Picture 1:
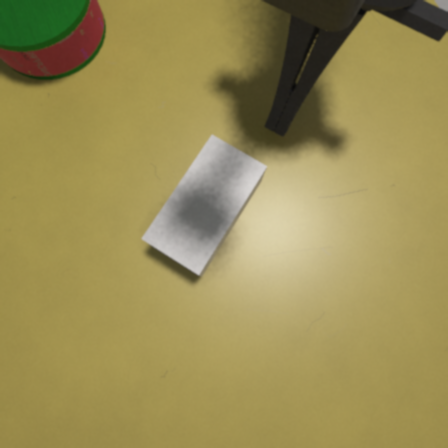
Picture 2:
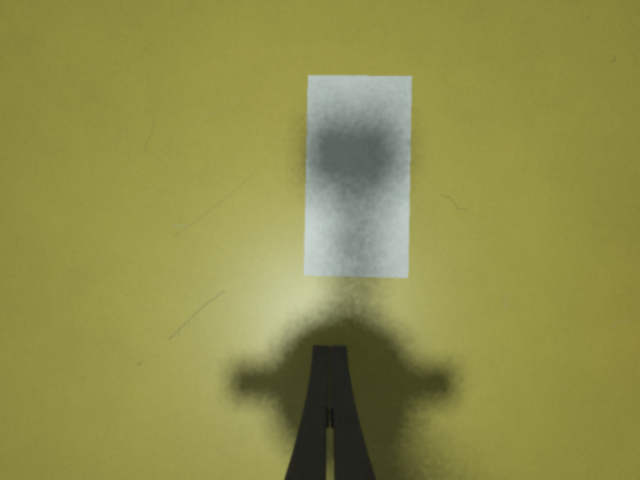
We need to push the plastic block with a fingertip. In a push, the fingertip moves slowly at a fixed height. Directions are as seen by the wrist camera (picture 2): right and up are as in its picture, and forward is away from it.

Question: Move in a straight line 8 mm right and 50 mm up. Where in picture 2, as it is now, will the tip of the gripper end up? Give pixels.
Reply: (346, 245)

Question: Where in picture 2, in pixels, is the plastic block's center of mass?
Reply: (354, 182)

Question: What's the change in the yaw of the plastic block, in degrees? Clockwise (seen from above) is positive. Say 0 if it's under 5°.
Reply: 0
